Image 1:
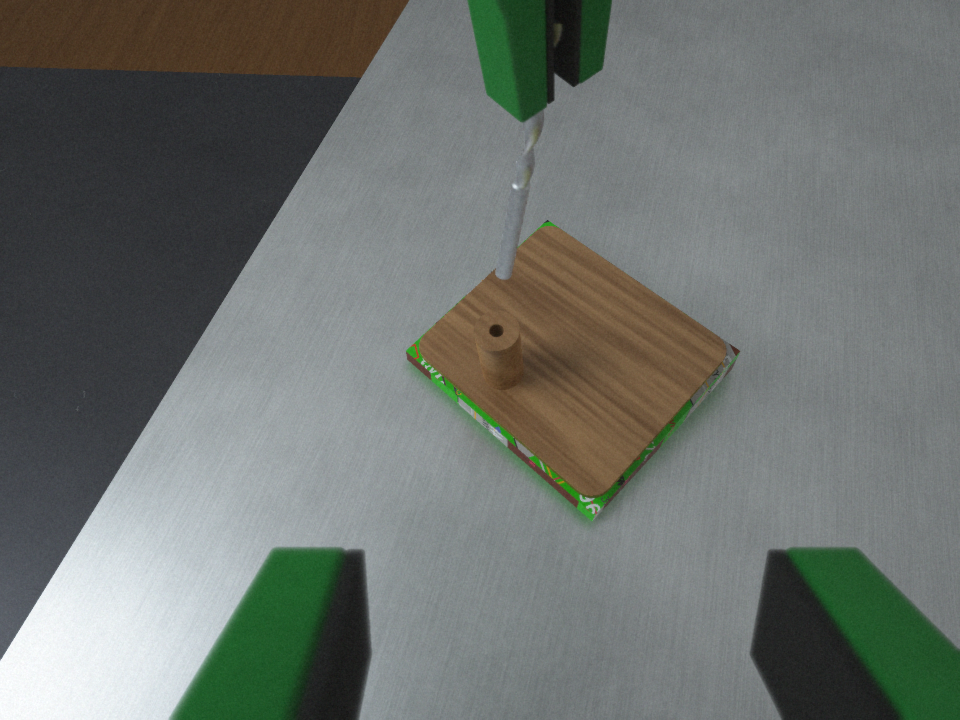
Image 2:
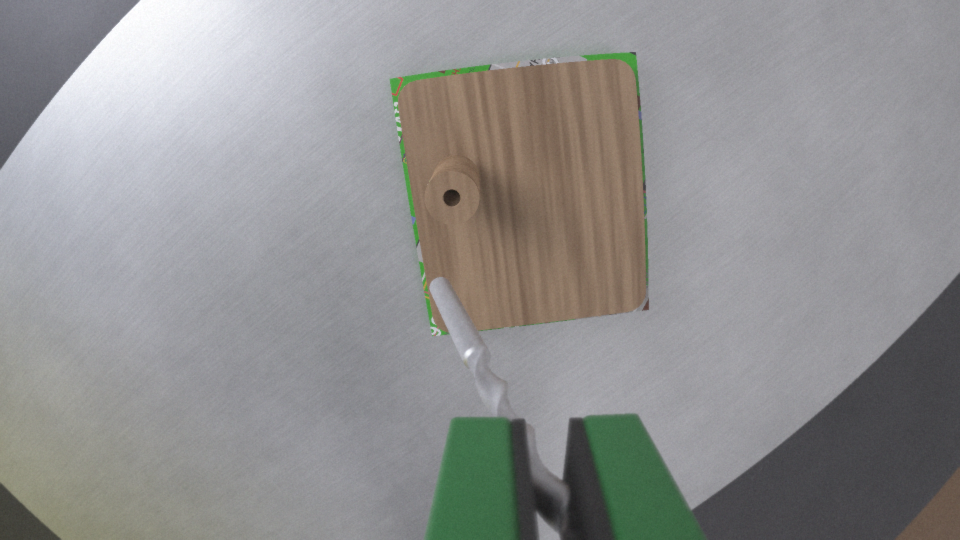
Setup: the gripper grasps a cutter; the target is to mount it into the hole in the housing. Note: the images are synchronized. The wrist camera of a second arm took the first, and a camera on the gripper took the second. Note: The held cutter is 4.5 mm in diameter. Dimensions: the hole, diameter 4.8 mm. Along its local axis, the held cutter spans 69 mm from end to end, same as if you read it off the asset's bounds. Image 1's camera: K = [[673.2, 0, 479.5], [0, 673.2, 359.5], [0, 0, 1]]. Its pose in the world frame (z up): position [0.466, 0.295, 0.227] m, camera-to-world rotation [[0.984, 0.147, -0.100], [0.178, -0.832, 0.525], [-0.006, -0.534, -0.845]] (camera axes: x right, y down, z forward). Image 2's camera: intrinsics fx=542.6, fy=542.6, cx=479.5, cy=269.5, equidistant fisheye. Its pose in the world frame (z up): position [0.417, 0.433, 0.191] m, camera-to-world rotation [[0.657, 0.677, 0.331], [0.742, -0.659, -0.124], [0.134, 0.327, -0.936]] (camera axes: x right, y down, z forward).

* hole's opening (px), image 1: (496, 330)
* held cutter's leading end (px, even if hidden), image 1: (503, 274)
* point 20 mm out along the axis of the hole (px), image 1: (491, 298)
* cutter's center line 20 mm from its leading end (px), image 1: (514, 219)
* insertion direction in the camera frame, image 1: [0.10, 0.45, 0.89]
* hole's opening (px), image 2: (451, 198)
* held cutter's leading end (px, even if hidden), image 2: (439, 286)
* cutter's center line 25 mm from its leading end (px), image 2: (468, 341)
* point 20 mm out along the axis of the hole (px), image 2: (447, 216)
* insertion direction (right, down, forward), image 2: [0.00, -0.35, 0.94]
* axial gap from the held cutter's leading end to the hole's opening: 43.5 mm
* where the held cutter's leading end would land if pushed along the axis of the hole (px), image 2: (450, 228)
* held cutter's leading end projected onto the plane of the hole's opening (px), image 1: (512, 349)
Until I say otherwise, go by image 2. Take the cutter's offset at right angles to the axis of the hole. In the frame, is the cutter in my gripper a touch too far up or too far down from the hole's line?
down
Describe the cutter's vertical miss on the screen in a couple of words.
Too far down
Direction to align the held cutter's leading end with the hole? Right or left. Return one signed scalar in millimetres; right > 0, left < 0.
0.5
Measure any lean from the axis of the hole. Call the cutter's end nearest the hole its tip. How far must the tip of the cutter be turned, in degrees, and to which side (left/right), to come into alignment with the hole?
15 degrees, right
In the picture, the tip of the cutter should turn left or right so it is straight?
right
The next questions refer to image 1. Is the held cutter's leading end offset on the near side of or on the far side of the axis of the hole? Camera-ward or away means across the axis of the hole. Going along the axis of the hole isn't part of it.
near side
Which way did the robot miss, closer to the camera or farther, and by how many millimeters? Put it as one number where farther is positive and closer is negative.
-7.8 mm
